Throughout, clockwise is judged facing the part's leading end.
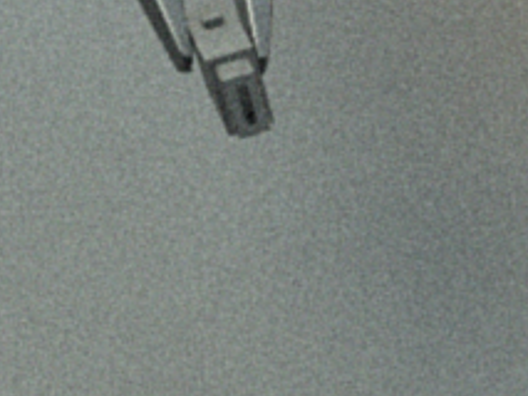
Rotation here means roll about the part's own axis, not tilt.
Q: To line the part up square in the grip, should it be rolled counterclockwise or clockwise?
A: clockwise
